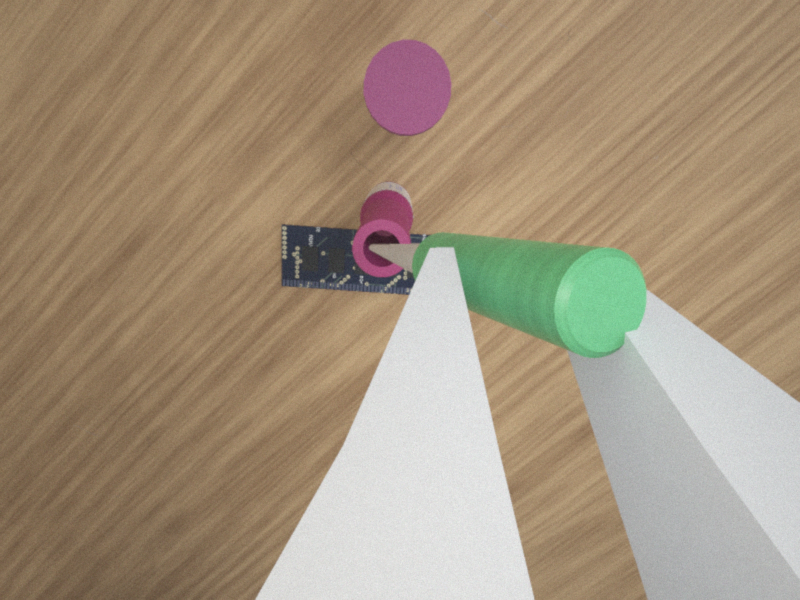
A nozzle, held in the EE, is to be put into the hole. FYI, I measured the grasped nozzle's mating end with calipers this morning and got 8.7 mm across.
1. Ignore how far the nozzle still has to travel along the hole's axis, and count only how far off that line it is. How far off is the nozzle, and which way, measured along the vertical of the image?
1.7 mm toward the top

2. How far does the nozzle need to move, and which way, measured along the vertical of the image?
1.7 mm toward the bottom

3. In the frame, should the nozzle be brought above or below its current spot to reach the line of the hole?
Below

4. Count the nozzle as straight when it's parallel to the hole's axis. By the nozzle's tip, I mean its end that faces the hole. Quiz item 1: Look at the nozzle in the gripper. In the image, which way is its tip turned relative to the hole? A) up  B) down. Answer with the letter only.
B

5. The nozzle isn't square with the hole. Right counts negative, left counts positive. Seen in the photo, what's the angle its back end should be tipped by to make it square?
18.8°

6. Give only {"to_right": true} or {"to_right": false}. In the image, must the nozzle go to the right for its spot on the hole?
{"to_right": true}

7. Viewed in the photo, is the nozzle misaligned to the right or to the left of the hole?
Left
